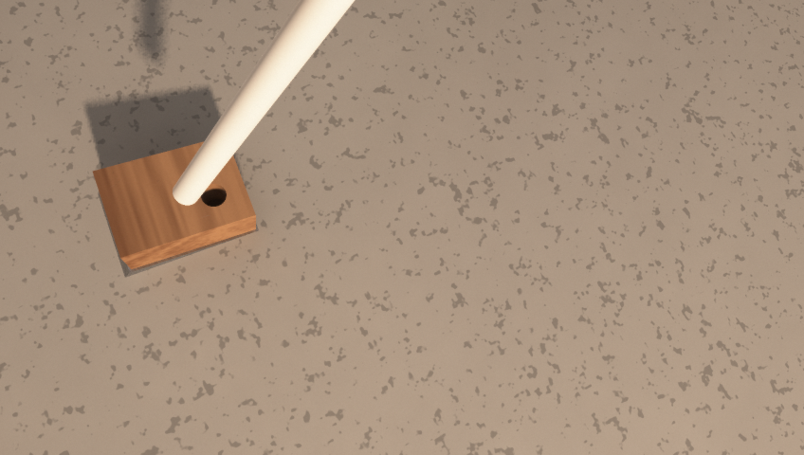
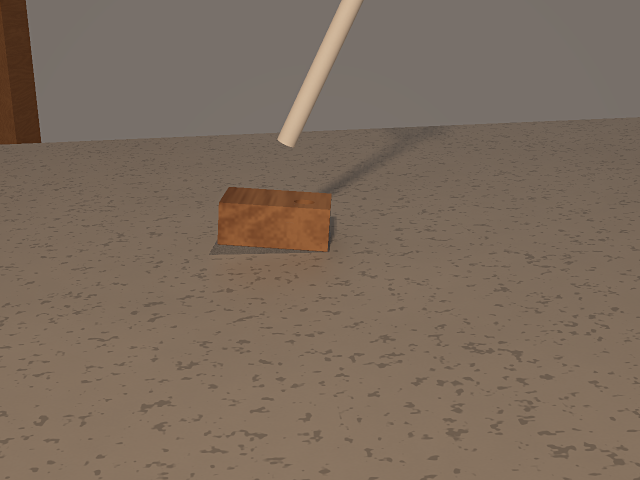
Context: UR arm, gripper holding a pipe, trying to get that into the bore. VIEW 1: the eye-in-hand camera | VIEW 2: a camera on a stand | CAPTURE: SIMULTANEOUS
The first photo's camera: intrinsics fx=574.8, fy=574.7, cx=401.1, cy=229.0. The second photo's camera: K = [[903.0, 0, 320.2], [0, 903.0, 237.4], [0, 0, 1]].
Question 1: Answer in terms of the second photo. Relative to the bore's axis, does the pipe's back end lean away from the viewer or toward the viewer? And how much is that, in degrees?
Toward, 4°

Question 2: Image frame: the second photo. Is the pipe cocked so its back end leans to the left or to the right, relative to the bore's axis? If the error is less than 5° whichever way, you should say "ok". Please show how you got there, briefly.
Tip at (285, 142)
50 mm back along its center line: (334, 40)
If it were straight, that would be at (291, 28)
The difference has a component of 42.6 px to the right
At about 2.31 px/mm, that's 42.6 / 2.31 = 18.4 mm
Its back end leans asin(18.4 / 50) = 22° that way, so its tip points to the left
Answer: Right

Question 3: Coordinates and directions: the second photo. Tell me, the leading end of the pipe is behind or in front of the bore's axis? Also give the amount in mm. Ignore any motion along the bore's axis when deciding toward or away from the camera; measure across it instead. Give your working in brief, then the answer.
The second photo: tip at (285, 142), bore at (304, 201)
The first photo: tip at (185, 193), bore at (213, 195)
Let g be the gap along the axis, d the offset away from the second photo's camera, and s the offset to the right in the second photo
s ≈ -9.8 mm
In the second photo it looks 25.9 mm out along the axis: 0.98 g + 0.22 d = 25.9
In the first photo it looks 2.2 mm out along the axis: 0.34 g + 0.92 d + 0.16 s = 2.2
Solving: g = 27.8 mm, d = -6.2 mm
Answer: In front, 6.2 mm

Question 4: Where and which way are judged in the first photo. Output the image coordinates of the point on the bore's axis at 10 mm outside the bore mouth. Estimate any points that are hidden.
(211, 186)

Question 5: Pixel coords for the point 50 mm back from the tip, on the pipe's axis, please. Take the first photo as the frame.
(238, 121)

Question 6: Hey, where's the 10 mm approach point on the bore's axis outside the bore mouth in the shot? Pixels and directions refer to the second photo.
(305, 180)

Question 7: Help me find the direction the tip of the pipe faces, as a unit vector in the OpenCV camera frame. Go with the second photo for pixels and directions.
[-0.43, 0.86, 0.28]

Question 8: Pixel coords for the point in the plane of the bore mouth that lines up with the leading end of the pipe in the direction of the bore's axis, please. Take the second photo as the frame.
(282, 203)

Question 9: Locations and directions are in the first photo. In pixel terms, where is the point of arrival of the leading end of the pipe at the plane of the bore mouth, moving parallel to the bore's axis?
(194, 218)

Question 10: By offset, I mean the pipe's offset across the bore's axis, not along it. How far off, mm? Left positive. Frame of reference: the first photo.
9.0 mm

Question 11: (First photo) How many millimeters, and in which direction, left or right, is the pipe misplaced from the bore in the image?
9.0 mm, left
